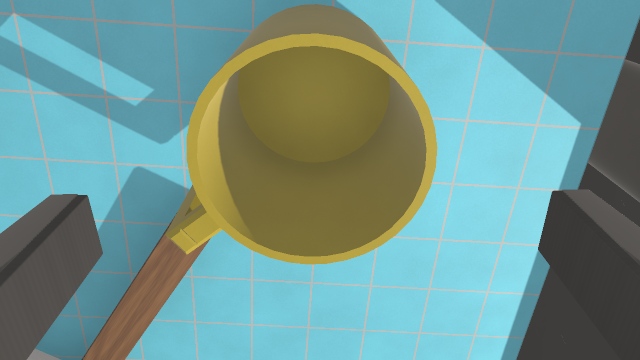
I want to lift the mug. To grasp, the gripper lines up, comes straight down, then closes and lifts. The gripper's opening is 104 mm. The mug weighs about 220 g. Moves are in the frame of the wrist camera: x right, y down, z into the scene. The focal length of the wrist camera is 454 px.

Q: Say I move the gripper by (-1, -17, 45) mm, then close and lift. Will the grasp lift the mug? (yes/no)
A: yes

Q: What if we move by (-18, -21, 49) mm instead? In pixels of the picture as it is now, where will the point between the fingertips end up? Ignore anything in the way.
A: (268, 148)

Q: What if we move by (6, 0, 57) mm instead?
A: (336, 207)

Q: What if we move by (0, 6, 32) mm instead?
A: (320, 233)

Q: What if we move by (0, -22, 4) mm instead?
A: (320, 129)
